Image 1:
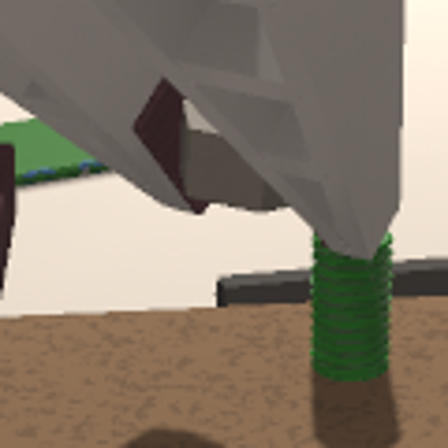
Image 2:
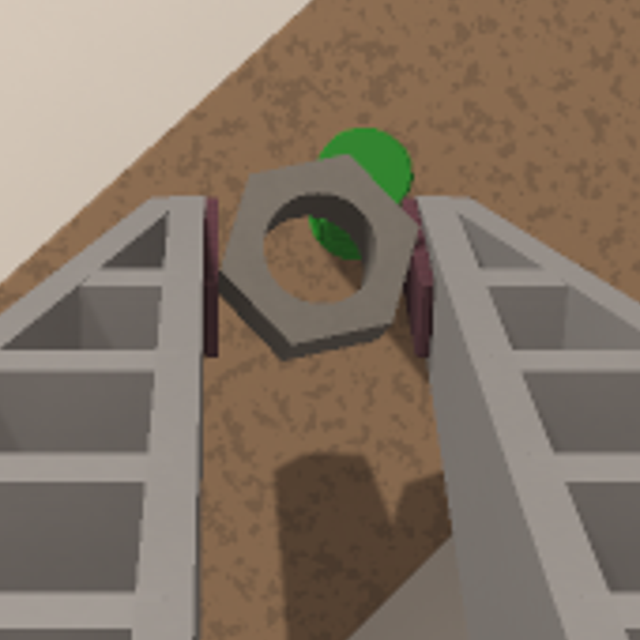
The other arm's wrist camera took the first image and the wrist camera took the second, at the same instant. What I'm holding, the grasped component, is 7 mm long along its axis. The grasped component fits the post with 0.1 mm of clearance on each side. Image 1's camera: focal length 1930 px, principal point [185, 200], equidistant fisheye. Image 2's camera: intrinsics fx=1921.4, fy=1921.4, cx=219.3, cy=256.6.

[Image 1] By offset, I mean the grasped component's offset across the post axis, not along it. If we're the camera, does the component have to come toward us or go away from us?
away from us

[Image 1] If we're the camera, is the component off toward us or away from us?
toward us

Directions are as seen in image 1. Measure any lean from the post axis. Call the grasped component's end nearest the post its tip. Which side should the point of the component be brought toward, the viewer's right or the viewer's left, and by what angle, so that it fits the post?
The viewer's right, 3.7°

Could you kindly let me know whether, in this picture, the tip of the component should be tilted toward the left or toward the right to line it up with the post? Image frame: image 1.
The tip should be tilted toward the right.

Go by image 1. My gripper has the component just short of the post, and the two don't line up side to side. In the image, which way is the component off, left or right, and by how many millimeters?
Left, 9.5 mm

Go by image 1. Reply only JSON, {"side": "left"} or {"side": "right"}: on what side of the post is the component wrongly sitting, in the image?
{"side": "left"}

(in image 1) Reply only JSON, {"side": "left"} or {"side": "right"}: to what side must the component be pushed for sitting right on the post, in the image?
{"side": "right"}
